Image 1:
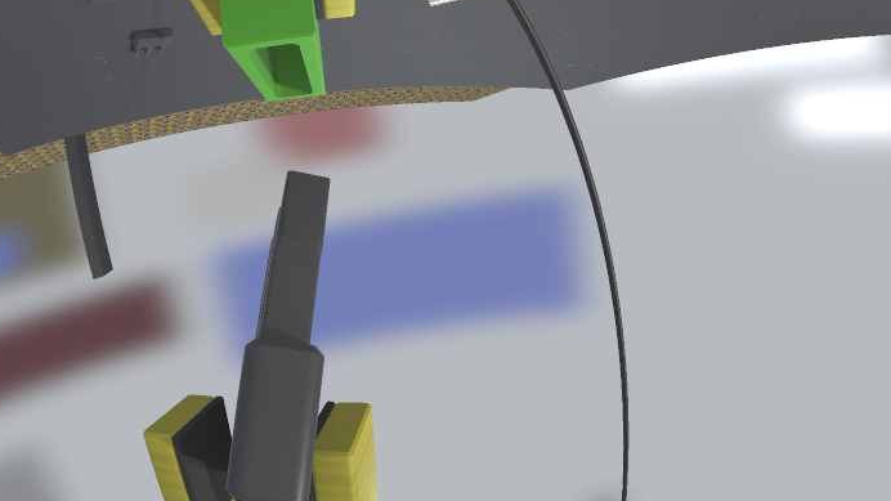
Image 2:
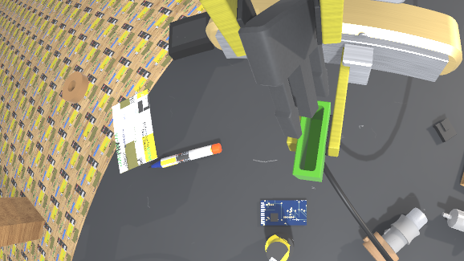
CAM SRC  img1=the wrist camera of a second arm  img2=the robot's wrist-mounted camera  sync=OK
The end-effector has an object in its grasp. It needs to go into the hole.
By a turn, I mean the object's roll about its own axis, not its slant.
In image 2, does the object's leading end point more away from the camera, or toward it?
Away
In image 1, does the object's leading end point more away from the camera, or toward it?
Away
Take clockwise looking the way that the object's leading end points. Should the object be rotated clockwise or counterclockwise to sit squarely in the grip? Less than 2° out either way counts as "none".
Counterclockwise
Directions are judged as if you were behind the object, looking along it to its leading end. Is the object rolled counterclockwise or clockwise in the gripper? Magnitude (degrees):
28° clockwise
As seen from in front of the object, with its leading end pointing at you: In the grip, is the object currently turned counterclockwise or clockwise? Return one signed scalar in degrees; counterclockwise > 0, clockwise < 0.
28
